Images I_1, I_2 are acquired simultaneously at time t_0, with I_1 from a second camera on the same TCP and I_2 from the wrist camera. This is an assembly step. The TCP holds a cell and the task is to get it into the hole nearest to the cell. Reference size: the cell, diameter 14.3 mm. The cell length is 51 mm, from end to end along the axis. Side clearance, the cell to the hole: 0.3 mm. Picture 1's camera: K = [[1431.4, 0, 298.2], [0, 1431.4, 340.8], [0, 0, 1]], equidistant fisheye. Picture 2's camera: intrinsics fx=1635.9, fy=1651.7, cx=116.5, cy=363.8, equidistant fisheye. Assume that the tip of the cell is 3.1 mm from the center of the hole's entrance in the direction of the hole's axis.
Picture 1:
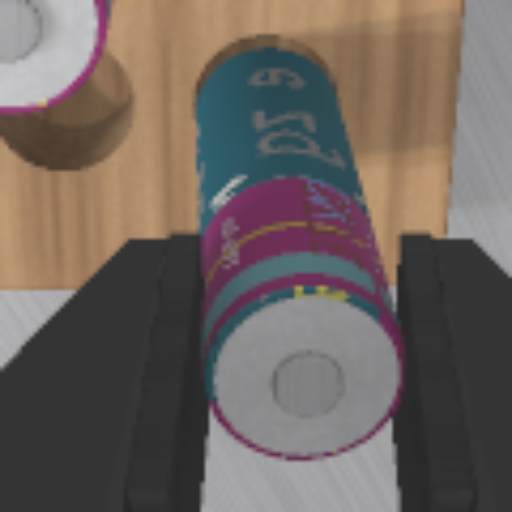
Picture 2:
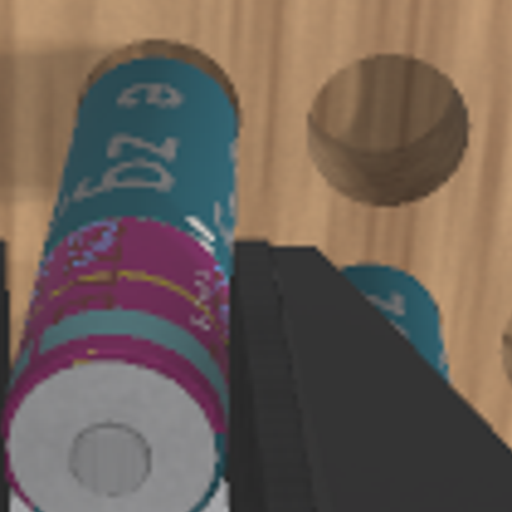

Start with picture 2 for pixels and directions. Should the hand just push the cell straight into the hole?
Yes. It's lined up and straight, so slide it straight in.
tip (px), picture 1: (267,113)
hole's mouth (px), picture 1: (265,103)
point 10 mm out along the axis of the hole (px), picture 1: (270,140)
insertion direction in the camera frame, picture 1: [-0.07, -0.51, 0.86]
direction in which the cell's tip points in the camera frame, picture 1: [-0.07, -0.51, 0.86]
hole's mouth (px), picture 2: (158,117)
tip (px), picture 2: (156,131)
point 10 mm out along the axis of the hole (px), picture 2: (152,163)
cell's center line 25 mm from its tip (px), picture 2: (138,263)
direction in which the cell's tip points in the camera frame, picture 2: [0.08, -0.52, 0.85]
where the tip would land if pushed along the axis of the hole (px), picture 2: (158,118)
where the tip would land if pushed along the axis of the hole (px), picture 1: (265,102)
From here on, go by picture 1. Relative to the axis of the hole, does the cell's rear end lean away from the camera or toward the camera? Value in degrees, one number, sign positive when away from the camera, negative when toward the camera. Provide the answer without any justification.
0
